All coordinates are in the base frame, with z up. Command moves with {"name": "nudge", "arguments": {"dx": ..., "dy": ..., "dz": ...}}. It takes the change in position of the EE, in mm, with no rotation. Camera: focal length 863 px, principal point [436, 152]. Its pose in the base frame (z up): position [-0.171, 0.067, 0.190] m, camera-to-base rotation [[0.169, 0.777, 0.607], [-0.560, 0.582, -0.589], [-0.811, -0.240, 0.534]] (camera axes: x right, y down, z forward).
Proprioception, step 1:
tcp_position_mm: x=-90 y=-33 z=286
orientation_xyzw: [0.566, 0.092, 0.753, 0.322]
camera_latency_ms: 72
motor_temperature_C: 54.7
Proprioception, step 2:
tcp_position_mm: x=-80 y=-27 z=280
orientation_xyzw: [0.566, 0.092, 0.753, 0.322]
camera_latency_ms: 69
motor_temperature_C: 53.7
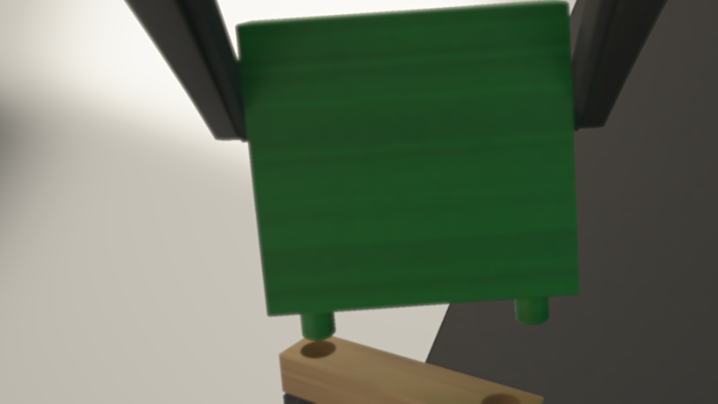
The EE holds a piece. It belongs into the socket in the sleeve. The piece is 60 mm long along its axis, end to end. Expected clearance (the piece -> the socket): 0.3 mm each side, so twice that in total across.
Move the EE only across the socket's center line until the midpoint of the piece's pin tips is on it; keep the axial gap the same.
{"name": "nudge", "arguments": {"dx": -3, "dy": 8, "dz": -1}}
